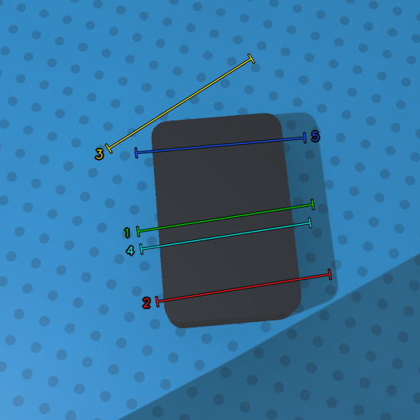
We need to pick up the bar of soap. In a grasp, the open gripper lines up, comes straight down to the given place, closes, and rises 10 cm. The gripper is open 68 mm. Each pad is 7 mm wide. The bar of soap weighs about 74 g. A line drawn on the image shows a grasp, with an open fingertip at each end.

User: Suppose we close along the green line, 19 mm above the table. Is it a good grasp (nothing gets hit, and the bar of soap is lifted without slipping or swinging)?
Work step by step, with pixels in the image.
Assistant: Open fingertips: [138, 231] and [312, 204]
Way in: clear.
The fingers overlap it by 4 mm from their tips.
Width at the pads: 50 mm
Once gripped, the pads press on it head-on.
Weight: about 74 g
Center of mass: [223, 221], 1 mm horizontally from the middle of where it's gripped
The pads can hold that.
Answer: Yes
